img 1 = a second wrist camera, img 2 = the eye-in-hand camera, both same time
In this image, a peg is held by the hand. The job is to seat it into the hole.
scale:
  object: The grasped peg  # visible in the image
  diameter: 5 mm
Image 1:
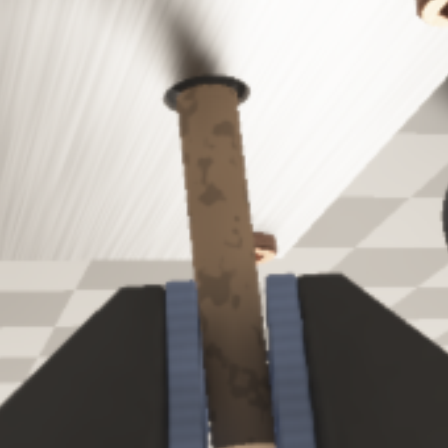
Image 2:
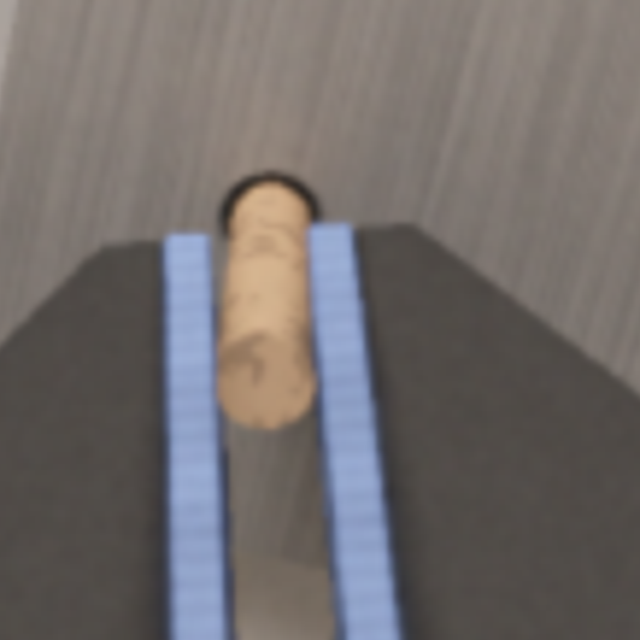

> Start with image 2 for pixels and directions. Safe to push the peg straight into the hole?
Yes. It's lined up and straight, so slide it straight in.
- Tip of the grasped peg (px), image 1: [206, 98]
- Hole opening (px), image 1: [206, 95]
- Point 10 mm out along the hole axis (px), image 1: [219, 212]
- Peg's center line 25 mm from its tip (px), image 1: [239, 398]
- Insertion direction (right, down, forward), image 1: [-0.11, -0.97, 0.22]
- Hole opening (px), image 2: [271, 224]
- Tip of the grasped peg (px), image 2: [271, 222]
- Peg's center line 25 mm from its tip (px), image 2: [265, 354]
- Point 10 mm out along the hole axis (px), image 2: [269, 269]
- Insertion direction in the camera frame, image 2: [0.01, -0.35, 0.94]
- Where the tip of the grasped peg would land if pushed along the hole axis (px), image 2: [271, 221]
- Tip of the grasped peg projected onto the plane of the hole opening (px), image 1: [206, 97]
